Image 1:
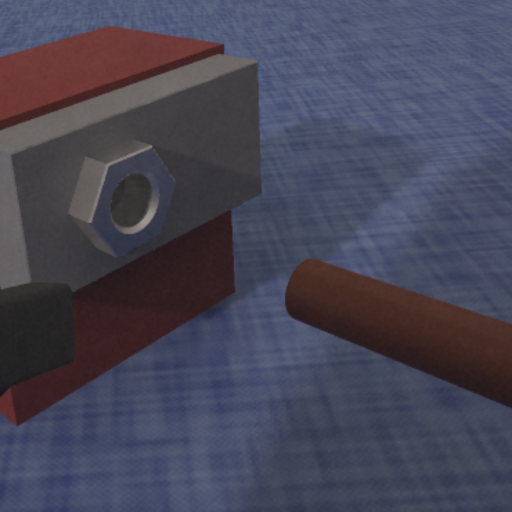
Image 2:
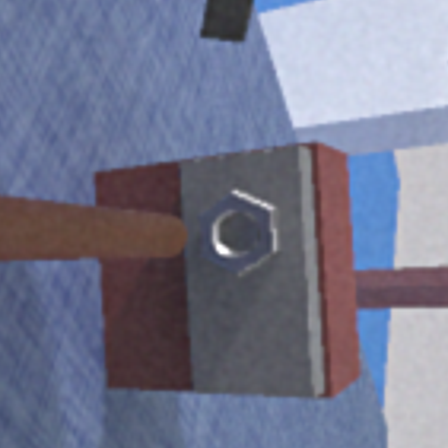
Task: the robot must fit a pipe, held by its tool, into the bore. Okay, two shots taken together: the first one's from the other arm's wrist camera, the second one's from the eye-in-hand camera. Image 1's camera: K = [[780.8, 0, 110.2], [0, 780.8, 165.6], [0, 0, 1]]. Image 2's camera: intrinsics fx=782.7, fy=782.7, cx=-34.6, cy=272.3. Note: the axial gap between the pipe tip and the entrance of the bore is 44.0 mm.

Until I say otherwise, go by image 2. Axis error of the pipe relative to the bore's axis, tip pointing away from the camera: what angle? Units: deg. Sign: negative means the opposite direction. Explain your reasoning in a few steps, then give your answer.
Tip at (165, 236)
50 mm back along its center line: (85, 232)
If it were straight, that would be at (72, 236)
The difference has a component of 12.6 px nearer to the camera
At about 4.29 px/mm, that's 12.6 / 4.29 = 2.9 mm
Its tail end leans asin(2.9 / 50) = 3° that way, so its tip points further from the camera
Answer: 3
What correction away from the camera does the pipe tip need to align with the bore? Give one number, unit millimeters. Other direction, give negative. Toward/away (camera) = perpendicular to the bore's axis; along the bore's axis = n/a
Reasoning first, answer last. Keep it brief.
Image 2: tip at (165, 236), bore at (235, 232)
Image 1: tip at (305, 289), bore at (135, 202)
Let g be the gap along the axis, d the offset away from image 2's camera, and s the offset downward in image 2
s ≈ 0.8 mm
In image 2 it looks 17.2 mm out along the axis: 0.3 g + 0.95 d - 0.01 s = 17.2
In image 1 it looks 33.7 mm out along the axis: 0.72 g + 0.37 d + 0.59 s = 33.7
Solving: g = 44.0 mm, d = 4.2 mm
Answer: -4.2
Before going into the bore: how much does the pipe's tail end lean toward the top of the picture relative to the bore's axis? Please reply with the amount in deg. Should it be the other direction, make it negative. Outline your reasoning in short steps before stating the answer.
Tip at (165, 236)
50 mm back along its center line: (85, 232)
If it were straight, that would be at (72, 236)
The difference has a component of 4.5 px toward the top of the picture
At about 4.82 px/mm, that's 4.5 / 4.82 = 0.9 mm
Its tail end leans asin(0.9 / 50) = 1° that way, so its tip points toward the bottom of the picture
Answer: 1
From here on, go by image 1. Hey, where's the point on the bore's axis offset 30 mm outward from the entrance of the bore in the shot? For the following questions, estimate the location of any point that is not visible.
(242, 244)
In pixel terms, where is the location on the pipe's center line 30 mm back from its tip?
(470, 350)
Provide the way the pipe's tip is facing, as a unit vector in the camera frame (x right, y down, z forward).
[-0.63, -0.18, 0.76]
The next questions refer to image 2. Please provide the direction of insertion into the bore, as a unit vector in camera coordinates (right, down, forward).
[0.59, -0.04, 0.80]
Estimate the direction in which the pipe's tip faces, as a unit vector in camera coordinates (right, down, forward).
[0.55, -0.02, 0.84]
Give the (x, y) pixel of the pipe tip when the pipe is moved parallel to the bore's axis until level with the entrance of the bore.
(221, 235)
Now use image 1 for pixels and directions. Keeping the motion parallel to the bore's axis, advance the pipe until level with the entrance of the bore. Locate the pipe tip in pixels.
(138, 219)
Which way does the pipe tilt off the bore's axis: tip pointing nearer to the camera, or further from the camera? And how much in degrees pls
Further, 3 degrees
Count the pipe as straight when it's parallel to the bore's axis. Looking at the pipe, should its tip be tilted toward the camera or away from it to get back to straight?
toward
